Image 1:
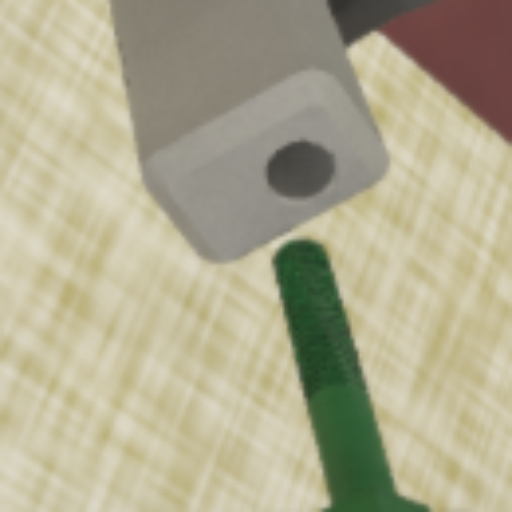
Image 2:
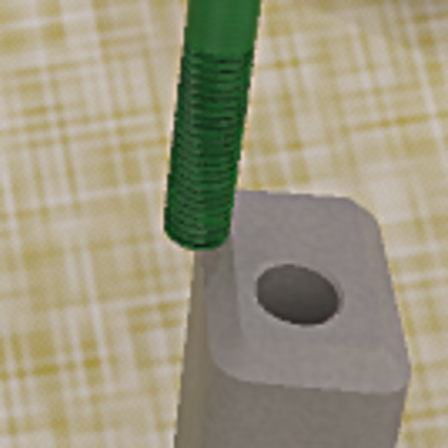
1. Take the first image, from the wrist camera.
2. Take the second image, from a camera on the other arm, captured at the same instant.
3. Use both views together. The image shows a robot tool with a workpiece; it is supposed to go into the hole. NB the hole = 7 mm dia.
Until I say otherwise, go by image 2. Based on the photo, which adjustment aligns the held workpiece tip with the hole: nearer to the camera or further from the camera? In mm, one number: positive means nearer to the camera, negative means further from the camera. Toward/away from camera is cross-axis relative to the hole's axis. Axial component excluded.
3.7

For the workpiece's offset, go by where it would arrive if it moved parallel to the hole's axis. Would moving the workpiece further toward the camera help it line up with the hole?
Yes

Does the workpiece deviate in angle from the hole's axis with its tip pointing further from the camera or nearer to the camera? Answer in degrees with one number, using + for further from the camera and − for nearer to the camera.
-1
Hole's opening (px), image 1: [300, 173]
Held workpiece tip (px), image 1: [300, 259]
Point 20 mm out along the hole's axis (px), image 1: [344, 307]
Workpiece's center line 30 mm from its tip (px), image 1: [360, 486]
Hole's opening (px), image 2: [297, 290]
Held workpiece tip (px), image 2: [195, 229]
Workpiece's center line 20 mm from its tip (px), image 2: [219, 43]
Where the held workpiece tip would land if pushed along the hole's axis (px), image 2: [194, 239]
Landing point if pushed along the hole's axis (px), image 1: [298, 252]

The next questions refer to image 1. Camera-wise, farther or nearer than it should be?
Farther

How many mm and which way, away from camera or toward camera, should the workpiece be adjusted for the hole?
9.5 mm toward the camera.

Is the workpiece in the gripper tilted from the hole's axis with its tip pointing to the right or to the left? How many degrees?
Right, 1°
